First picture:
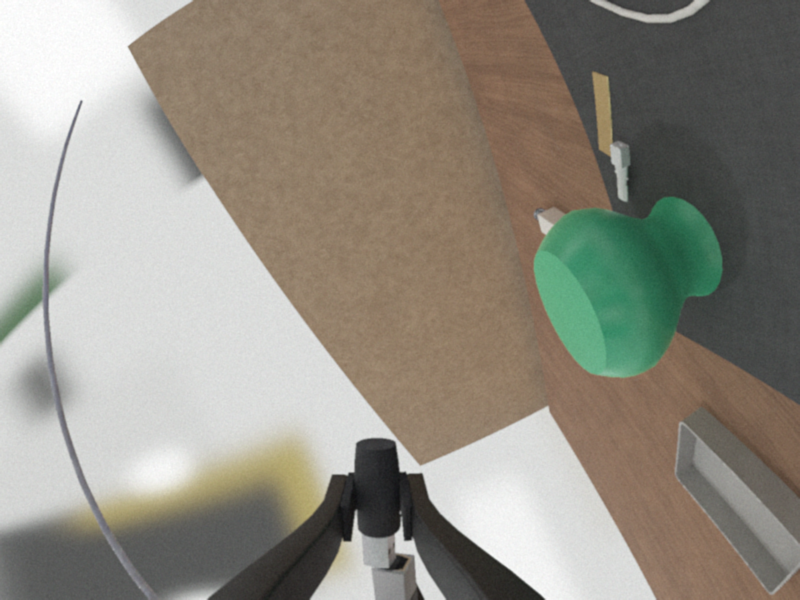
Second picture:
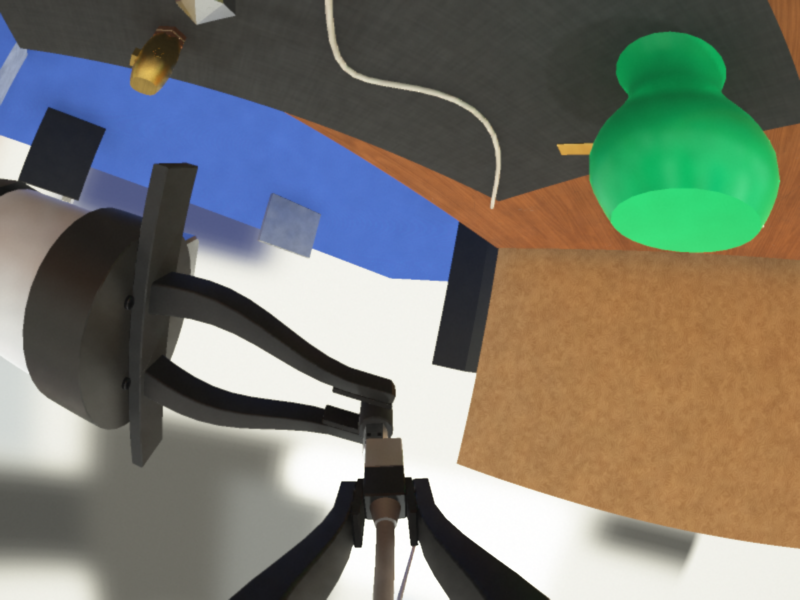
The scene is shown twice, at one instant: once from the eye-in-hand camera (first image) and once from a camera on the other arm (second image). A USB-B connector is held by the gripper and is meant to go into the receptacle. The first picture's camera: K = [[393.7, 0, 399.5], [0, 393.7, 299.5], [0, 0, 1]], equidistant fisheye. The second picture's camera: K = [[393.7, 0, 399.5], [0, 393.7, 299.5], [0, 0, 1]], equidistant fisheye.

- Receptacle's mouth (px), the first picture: (393, 562)
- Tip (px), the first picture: (380, 561)
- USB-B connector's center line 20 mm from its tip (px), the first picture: (378, 504)
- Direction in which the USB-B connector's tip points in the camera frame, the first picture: [0.02, 1.00, -0.04]
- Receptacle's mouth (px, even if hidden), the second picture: (384, 451)
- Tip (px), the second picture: (374, 454)
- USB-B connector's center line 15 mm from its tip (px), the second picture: (375, 426)
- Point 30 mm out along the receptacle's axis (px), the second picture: (383, 402)
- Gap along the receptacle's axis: 2 mm
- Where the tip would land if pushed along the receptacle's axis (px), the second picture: (374, 458)
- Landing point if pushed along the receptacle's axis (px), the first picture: (381, 566)
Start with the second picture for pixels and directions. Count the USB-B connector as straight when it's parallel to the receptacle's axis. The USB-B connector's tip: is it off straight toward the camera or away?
Away, by 2°.
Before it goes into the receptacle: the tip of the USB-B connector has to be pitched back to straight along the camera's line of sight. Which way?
Toward the lens
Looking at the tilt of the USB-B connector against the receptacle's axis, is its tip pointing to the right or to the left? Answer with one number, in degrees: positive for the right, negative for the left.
-1
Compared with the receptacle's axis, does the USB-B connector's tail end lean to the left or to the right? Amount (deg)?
1° right
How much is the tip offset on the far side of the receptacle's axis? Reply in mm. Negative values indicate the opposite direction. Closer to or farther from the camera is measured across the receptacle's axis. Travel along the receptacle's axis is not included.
3
